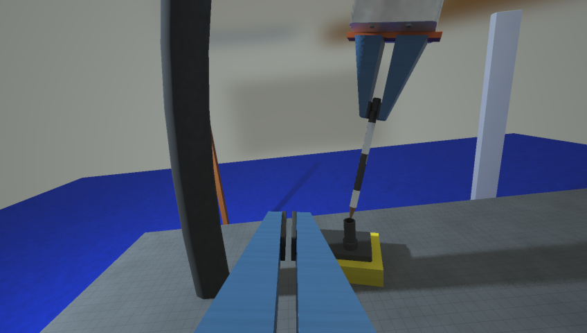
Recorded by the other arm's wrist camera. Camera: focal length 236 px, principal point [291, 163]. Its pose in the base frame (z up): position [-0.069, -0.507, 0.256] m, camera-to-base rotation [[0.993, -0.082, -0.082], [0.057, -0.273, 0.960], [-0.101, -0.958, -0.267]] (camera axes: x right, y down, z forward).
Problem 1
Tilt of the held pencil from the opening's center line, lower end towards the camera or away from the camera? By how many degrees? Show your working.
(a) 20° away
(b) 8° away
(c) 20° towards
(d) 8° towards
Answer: If it were straight, the held pencil would be seen about 60° from end-on
It's seen about 68° from end-on
Its back end leans 68 - 60 = 8° away from the camera, so its lower end points towards the camera
Answer: d
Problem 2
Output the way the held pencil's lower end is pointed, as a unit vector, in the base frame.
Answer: [-0.25, -0.09, -0.96]
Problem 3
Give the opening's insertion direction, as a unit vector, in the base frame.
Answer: [0.00, 0.00, -1.00]
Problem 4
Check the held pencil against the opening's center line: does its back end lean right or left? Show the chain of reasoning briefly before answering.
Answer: Lower end at [349, 221]
50 mm back along its center line: [358, 182]
If it were straight, that would be at [348, 183]
The difference has a component of 10.3 px right
At about 0.88 px/mm, that's 10.3 / 0.88 = 11.7 mm
Its back end leans asin(11.7 / 50) = 14° that way, so its lower end points left
Answer: right
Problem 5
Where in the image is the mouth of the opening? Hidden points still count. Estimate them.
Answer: [349, 220]
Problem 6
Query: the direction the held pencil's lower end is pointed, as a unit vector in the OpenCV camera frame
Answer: [-0.16, 0.97, 0.19]
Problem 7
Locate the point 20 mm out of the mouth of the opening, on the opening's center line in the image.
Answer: [348, 205]
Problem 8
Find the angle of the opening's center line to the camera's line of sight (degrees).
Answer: 60
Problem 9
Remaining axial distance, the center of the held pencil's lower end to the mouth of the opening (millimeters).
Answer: 0.3 mm
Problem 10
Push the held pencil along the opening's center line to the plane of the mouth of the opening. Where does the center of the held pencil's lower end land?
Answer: [349, 221]
